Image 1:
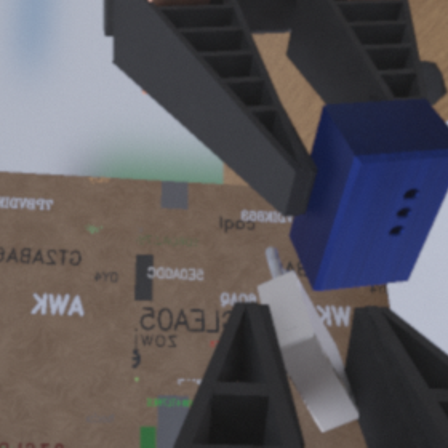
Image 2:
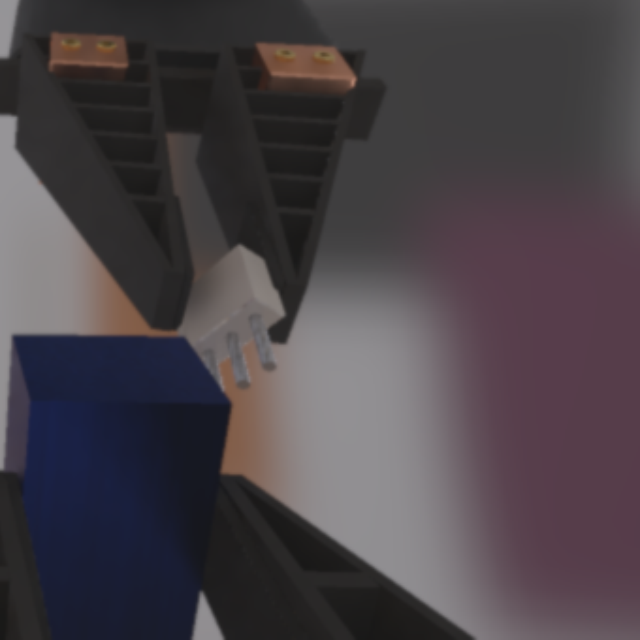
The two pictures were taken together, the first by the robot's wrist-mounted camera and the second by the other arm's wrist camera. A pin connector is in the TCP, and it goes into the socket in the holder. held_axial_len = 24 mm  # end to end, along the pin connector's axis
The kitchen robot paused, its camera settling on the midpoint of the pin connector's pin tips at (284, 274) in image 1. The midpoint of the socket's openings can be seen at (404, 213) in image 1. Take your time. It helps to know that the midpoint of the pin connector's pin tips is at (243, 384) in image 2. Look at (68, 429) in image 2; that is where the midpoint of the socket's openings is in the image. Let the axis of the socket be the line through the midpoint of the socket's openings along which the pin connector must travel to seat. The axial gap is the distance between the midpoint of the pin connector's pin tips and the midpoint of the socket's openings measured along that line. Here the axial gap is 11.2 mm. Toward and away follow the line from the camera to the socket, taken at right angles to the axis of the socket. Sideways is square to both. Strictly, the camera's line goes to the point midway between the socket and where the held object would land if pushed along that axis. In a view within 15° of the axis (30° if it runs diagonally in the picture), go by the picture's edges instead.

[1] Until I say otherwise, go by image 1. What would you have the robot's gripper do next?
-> Swing the pin connector's back end 19° further from the camera, pivoting on its leading end. Roll it 31° clockwise, as seen from its back end. Shift the pin connector 24 mm to the right and 15 mm further from the camera. Then guide it straight in.
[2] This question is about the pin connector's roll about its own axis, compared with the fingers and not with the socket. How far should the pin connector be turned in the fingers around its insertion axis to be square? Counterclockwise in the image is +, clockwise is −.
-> -31°
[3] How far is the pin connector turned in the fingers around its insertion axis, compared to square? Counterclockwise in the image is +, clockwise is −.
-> 31°
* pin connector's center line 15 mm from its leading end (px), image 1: (303, 337)
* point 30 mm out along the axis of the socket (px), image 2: (33, 324)
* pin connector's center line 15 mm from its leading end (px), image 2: (226, 316)
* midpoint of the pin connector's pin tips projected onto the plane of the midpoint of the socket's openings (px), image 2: (278, 430)
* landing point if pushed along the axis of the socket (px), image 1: (264, 224)
